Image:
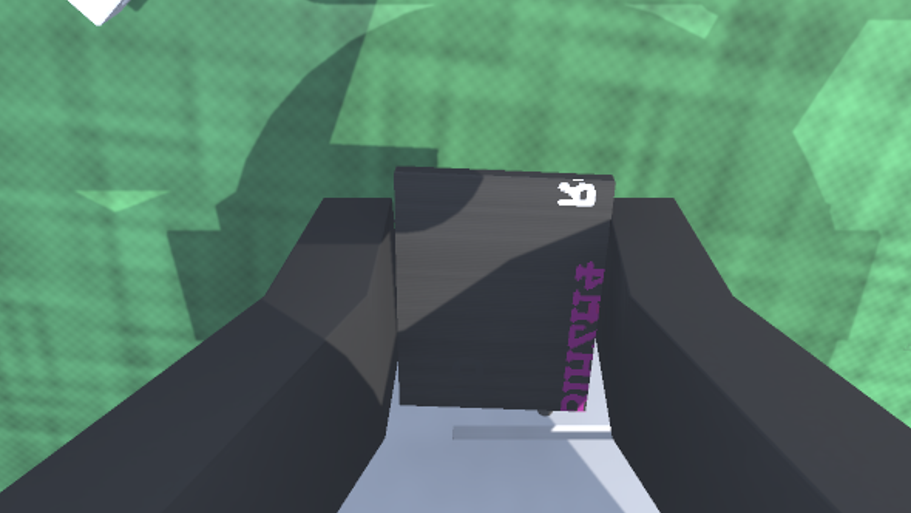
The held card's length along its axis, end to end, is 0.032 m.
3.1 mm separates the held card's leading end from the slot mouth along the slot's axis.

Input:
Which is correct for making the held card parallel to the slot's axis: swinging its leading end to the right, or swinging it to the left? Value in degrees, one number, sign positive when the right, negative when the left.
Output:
3
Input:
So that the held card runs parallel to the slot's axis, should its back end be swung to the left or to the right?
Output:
left
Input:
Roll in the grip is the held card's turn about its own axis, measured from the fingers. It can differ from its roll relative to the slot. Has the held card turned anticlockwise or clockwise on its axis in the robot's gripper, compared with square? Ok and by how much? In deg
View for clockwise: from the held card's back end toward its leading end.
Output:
0°
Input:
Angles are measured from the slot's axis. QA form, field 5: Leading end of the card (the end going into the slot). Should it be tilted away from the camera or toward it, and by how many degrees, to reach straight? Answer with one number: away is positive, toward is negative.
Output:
4°
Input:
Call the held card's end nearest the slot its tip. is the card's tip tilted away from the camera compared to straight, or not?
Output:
no
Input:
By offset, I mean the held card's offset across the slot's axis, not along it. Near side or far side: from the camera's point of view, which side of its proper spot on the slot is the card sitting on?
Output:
Far side
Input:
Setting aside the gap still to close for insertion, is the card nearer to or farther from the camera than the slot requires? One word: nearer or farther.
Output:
farther
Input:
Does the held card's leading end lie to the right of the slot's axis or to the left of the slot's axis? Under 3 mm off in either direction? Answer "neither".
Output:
left
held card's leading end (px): [492, 404]
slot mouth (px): [546, 432]
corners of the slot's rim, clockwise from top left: [453, 425], [639, 425], [641, 439], [452, 439]
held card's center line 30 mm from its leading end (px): [504, 190]
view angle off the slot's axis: 46°
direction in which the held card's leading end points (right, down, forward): [-0.05, 0.85, 0.52]
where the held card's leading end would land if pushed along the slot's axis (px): [492, 422]
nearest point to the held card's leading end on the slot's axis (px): [547, 415]
